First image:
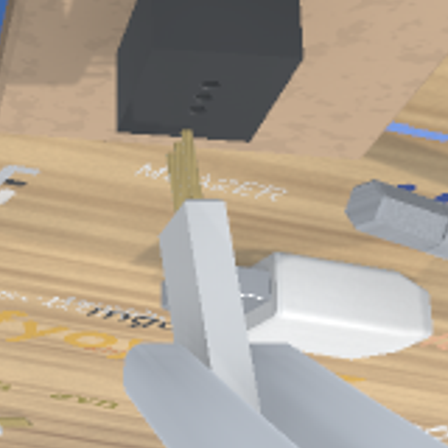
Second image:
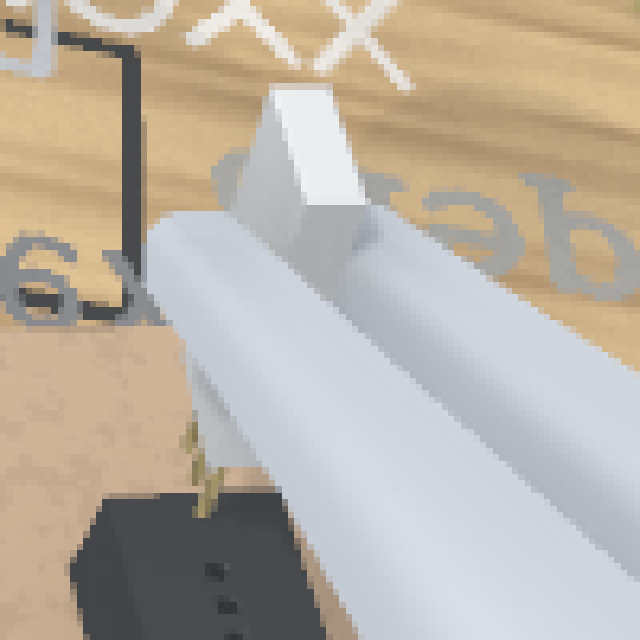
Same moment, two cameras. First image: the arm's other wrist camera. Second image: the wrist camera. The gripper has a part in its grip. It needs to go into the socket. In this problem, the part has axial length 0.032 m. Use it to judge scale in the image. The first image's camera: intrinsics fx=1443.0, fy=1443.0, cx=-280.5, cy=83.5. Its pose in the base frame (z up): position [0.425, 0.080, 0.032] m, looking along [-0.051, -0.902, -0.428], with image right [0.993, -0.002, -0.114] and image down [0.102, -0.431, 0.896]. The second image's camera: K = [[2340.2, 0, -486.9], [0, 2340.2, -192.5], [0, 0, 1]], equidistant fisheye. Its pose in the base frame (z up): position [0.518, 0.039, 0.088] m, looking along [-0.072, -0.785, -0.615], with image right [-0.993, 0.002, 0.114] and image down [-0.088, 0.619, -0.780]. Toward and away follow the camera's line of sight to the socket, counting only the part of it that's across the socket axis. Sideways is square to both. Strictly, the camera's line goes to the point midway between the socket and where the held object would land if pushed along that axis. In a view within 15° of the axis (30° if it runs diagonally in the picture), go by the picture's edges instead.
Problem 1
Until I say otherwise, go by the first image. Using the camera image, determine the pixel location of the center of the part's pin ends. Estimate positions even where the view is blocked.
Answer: x=178, y=143
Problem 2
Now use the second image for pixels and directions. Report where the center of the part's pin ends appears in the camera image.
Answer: x=194, y=479
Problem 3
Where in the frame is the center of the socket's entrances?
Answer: x=228, y=605
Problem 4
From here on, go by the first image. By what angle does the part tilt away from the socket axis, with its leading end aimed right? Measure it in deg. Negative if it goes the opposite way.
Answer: -7
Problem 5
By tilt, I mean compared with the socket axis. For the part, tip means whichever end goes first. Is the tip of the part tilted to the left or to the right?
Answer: The tip is tilted to the left.
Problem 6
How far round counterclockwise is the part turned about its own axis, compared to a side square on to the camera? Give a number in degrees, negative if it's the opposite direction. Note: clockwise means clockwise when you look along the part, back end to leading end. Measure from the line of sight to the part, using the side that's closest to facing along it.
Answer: -19
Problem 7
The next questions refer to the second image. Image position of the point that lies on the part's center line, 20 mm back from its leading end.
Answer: x=269, y=282
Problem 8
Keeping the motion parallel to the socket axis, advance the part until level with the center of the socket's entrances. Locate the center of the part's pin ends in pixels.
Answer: x=193, y=482
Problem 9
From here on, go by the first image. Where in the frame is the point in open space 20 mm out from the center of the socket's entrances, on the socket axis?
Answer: x=211, y=317
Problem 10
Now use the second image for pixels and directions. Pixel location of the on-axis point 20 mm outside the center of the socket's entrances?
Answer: x=347, y=407
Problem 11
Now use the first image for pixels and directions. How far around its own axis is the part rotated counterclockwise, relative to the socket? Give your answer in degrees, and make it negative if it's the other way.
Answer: -4
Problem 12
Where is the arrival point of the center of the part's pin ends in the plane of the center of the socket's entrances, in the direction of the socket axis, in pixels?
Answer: x=178, y=140
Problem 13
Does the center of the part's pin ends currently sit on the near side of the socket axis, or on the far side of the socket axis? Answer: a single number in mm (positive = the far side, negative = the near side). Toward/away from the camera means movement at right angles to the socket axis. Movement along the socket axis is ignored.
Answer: 9.1
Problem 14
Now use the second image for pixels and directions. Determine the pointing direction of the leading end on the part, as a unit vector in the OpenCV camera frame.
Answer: [0.00, 0.77, 0.64]
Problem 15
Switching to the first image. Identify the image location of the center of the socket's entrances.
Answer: x=203, y=97
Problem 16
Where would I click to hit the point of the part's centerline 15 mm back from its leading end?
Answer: x=202, y=296
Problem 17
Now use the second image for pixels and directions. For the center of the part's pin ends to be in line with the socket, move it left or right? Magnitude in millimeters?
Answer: 5.9 mm right
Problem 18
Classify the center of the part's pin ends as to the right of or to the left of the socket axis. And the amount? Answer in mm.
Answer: 5.9 mm left
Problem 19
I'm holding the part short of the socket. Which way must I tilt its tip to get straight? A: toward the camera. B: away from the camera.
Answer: A
